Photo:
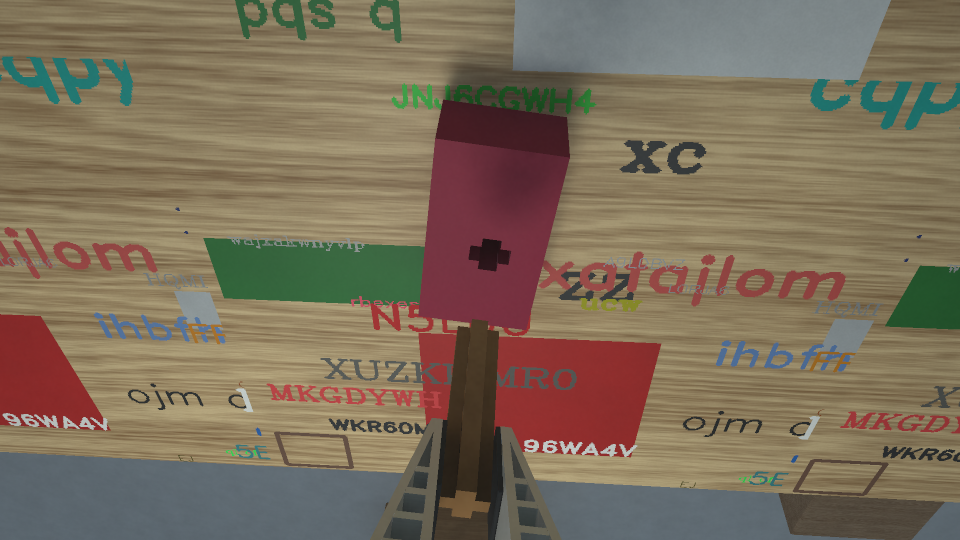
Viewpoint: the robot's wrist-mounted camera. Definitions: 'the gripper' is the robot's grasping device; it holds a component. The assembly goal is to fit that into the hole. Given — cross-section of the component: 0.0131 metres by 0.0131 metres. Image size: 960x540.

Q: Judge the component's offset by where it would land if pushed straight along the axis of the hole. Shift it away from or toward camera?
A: Away

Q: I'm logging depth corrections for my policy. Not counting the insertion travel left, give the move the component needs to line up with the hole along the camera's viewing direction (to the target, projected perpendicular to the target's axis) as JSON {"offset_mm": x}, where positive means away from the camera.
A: {"offset_mm": 2}

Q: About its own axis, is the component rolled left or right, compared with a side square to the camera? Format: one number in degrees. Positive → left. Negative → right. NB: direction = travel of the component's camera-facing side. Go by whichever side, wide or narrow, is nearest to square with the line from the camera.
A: -4

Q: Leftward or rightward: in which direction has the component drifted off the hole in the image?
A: Leftward

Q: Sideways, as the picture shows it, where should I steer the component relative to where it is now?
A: Further right

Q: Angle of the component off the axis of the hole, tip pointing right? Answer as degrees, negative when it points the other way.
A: 0

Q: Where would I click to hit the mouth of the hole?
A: (489, 255)

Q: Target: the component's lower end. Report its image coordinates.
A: (477, 334)

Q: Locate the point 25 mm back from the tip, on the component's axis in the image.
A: (472, 397)

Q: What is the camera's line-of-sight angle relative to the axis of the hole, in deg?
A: 41

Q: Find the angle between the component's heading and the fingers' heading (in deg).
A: 23

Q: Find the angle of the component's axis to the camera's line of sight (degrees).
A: 48

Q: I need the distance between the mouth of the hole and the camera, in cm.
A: 24.9 cm

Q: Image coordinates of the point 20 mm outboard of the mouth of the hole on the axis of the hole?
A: (486, 293)

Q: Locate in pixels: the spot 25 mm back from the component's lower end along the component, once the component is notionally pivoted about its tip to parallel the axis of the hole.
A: (472, 397)

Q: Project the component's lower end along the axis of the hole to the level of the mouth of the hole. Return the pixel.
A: (484, 249)

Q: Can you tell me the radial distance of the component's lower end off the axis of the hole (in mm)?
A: 3
